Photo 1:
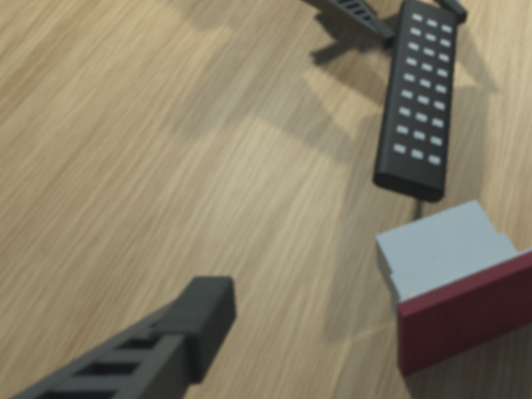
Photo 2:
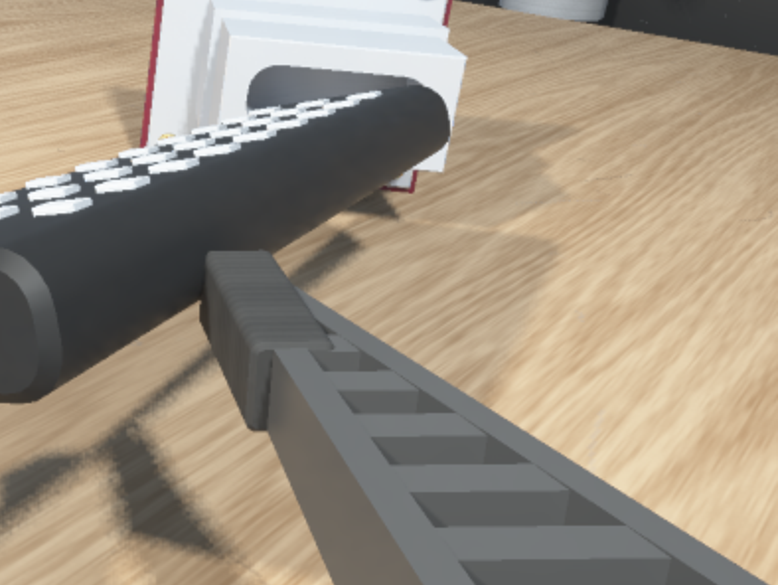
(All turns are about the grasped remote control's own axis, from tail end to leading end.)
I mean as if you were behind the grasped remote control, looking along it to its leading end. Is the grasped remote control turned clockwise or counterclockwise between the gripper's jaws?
Counterclockwise
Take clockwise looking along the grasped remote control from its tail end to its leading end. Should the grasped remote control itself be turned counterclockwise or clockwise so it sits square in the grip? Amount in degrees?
13 degrees clockwise
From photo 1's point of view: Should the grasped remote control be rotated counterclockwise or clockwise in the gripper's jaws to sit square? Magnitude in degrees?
13 degrees counterclockwise
